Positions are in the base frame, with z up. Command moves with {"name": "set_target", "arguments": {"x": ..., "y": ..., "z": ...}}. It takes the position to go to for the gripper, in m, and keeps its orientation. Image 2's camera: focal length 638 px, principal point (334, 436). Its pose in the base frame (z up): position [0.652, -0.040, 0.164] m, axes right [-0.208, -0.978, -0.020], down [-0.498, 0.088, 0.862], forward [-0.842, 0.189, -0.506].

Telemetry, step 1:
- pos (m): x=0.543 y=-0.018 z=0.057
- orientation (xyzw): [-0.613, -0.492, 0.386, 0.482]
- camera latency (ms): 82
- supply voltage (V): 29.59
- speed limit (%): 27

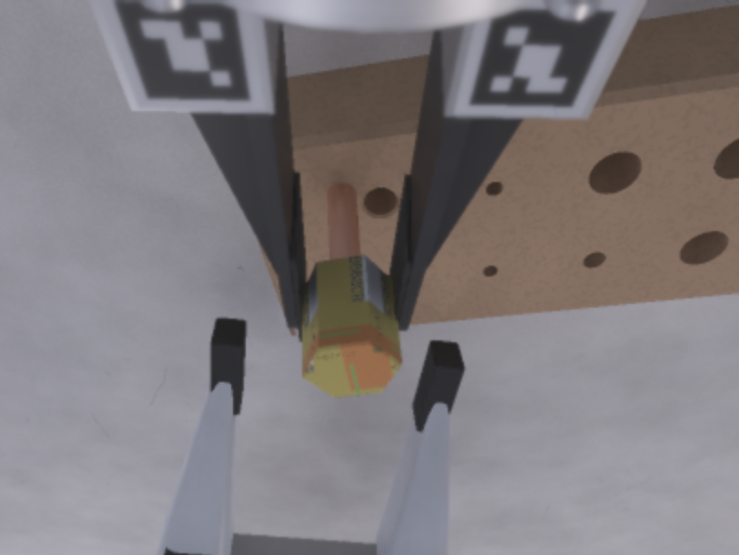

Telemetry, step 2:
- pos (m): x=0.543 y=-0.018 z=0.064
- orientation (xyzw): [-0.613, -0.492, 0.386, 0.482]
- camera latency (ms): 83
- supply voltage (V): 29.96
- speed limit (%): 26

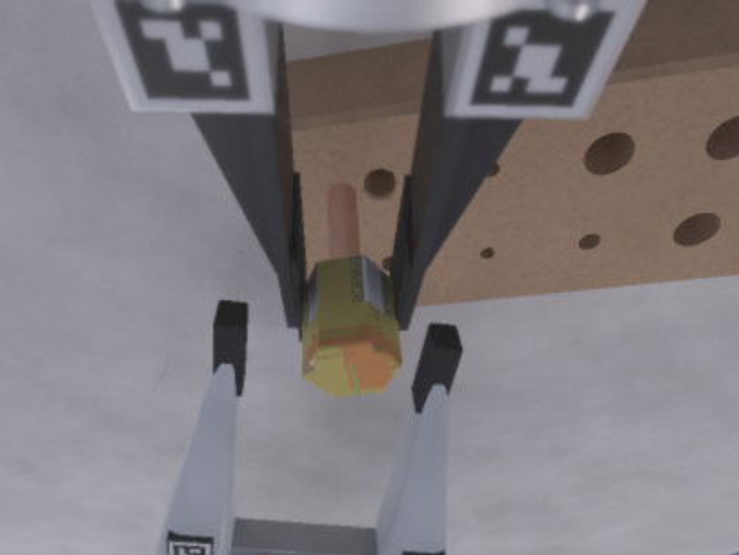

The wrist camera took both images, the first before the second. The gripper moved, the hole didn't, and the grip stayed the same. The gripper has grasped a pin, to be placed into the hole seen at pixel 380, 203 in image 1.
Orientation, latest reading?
[-0.613, -0.492, 0.386, 0.482]
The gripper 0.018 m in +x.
{"name": "set_target", "arguments": {"x": 0.561, "y": -0.018, "z": 0.064}}
